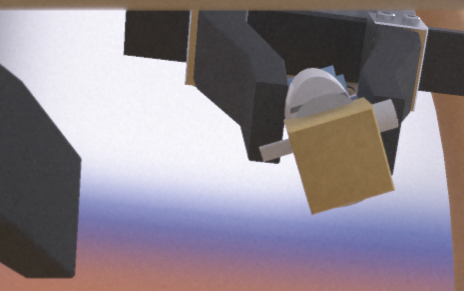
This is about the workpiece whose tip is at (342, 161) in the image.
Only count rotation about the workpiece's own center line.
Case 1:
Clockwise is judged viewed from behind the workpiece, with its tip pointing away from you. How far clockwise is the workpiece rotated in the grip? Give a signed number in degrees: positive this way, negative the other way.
23
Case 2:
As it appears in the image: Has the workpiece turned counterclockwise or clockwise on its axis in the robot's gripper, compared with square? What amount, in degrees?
counterclockwise, 23°
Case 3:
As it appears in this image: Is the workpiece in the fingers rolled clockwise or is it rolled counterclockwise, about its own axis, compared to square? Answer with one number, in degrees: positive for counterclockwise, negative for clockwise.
23
